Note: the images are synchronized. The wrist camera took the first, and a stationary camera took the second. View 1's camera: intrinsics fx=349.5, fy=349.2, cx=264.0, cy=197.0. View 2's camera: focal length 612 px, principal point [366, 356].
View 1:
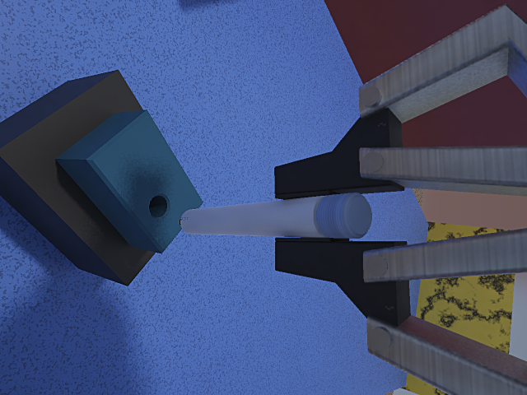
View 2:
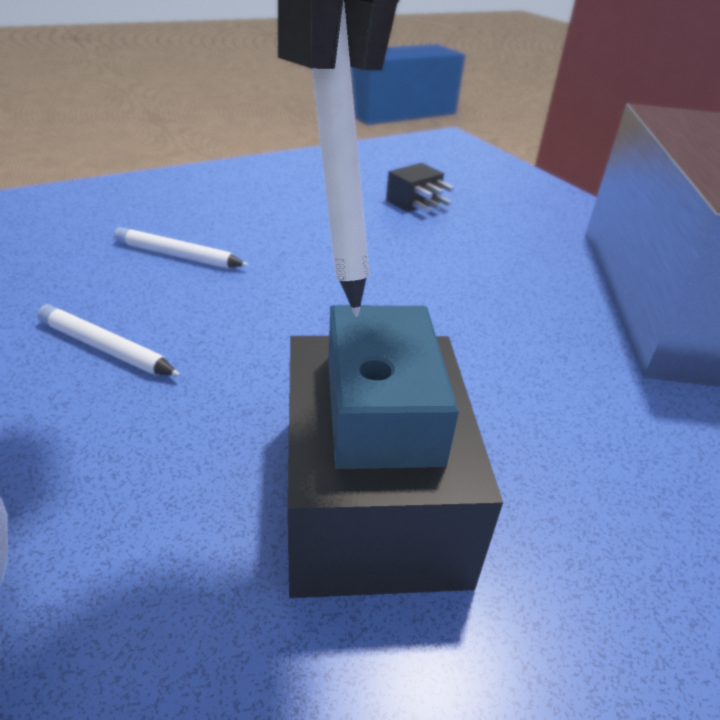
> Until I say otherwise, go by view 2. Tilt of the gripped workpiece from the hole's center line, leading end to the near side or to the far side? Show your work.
If it were straight, the gripped workpiece would be seen about 56° from end-on
It's seen about 74° from end-on
Its rear end leans 74 - 56 = 18° to the far side, so its leading end points to the near side
=> near side
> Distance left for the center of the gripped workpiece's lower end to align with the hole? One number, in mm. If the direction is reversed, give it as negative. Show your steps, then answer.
Leading end at [356, 316], hole at [375, 368]
Gap along the axis ≈ 20.7 mm
Pushed straight in, it lands at [353, 367]
Its miss has a component of 22.6 px left
Scale that way ≈ 3.01 px/mm
Offset = 22.6 / 3.01 = 7.5 mm
=> -7.5
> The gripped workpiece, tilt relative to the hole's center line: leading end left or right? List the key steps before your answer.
Leading end at [356, 316]
50 mm back along its center line: [339, 146]
If it were straight, that would be at [367, 157]
The difference has a component of 31.8 px left
At about 3.68 px/mm, that's 31.8 / 3.68 = 8.6 mm
Its rear end leans asin(8.6 / 50) = 10° that way, so its leading end points right
=> right
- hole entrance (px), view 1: [159, 206]
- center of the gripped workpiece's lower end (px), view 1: [179, 222]
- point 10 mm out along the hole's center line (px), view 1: [173, 208]
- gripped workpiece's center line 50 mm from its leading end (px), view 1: [243, 219]
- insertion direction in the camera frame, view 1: [-0.82, -0.07, 0.56]
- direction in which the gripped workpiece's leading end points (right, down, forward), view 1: [-0.61, 0.07, 0.79]
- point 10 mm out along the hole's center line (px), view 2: [378, 343]
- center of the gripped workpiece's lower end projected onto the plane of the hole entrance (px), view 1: [149, 217]
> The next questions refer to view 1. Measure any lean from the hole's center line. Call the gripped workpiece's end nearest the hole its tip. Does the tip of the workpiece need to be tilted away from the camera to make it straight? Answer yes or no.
no
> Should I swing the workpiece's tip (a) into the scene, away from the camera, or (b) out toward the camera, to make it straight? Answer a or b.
b
